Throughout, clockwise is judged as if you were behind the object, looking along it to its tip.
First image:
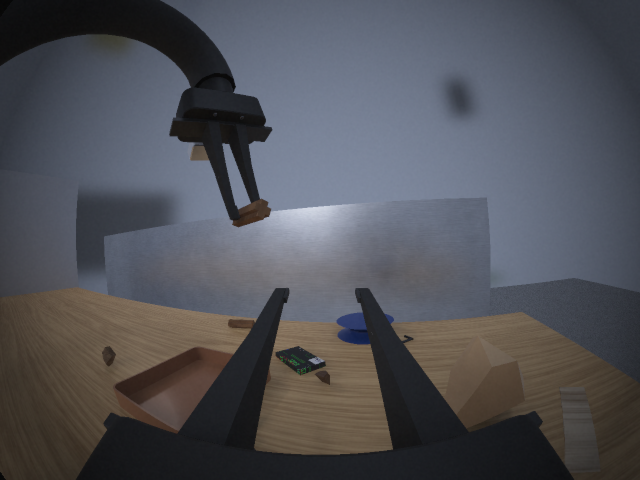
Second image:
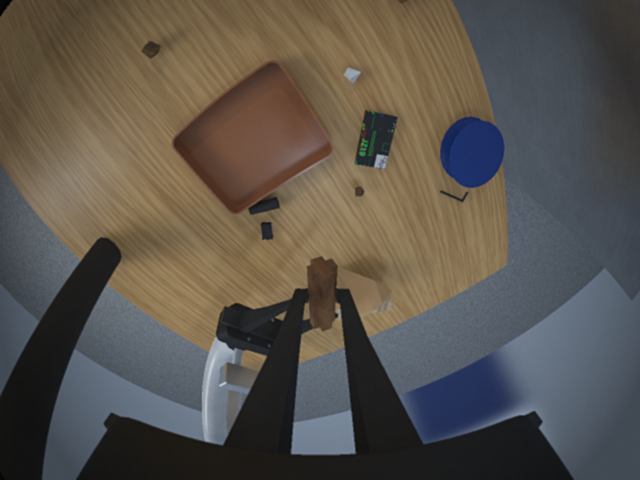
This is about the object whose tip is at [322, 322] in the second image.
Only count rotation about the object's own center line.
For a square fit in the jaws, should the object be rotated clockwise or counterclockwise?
clockwise
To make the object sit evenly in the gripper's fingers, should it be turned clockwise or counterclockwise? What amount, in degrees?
26° clockwise
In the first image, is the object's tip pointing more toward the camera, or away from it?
toward
